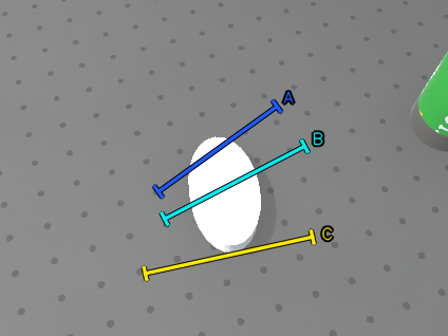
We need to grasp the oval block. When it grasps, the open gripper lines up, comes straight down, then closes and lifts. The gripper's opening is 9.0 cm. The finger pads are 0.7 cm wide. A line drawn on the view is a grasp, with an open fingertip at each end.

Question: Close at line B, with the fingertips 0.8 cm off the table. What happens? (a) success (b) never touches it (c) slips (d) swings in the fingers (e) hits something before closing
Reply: a
